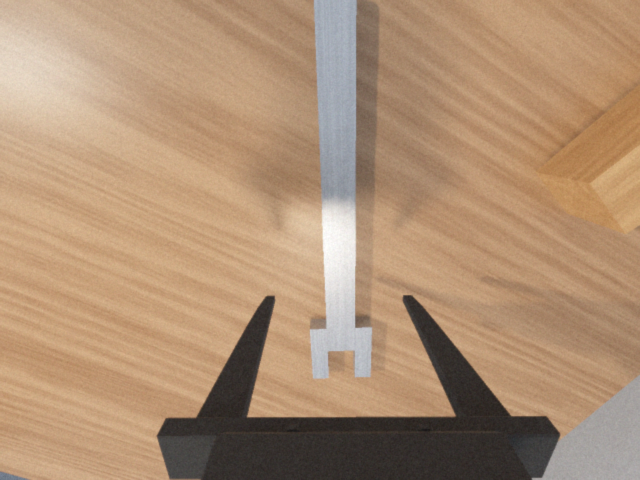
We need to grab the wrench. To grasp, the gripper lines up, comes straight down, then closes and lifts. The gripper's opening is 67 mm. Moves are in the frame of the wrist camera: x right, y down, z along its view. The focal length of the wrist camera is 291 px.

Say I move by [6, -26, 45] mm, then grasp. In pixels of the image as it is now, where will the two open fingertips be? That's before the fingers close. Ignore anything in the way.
[294, 246] and [392, 245]

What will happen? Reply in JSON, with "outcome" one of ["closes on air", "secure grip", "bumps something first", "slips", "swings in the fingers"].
{"outcome": "secure grip"}
